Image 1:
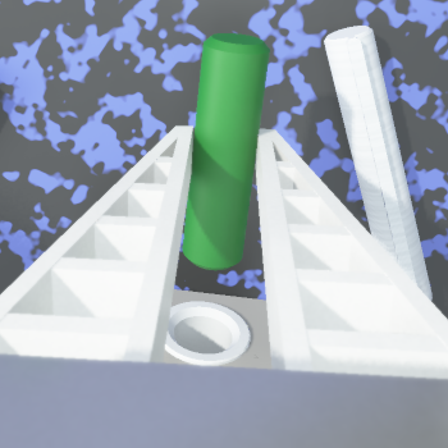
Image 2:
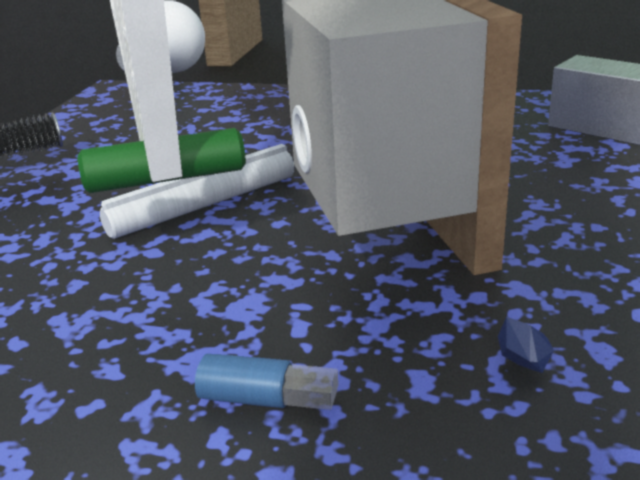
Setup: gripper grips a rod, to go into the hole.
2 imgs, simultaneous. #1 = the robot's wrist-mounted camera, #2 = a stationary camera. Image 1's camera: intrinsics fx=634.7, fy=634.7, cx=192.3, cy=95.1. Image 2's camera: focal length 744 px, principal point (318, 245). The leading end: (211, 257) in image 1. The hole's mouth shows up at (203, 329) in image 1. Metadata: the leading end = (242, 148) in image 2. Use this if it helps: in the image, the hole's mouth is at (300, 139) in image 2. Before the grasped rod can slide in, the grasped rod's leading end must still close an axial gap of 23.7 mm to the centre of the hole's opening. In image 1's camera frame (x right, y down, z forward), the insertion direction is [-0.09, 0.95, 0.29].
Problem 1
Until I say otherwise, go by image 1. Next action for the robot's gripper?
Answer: It's lined up and straight, so guide it straight in.

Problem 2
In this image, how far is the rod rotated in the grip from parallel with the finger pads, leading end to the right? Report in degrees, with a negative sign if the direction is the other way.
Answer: -4.4
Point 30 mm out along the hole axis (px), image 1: (214, 237)
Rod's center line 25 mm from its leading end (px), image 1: (221, 175)
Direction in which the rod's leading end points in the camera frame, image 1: [-0.09, 0.95, 0.29]
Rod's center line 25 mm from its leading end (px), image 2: (179, 157)
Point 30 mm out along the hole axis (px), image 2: (226, 150)
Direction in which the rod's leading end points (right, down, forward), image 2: [0.96, -0.17, 0.20]
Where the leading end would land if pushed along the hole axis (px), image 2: (300, 140)
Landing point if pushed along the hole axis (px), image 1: (203, 328)
